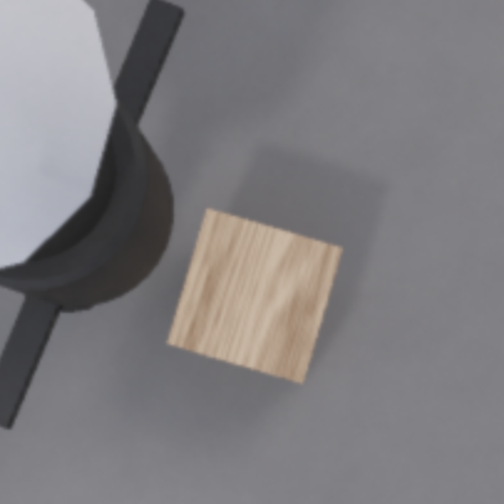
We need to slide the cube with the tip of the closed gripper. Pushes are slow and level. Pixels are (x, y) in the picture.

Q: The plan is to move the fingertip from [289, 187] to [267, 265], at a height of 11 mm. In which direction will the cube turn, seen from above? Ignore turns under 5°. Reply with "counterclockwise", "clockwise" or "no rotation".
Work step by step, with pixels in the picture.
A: In the picture, it goes mostly down.
The center of mass is at [257, 301].
The push's line passes through the center of mass.
Pushing down, through the center of mass, slides it with almost no turn.
Answer: no rotation
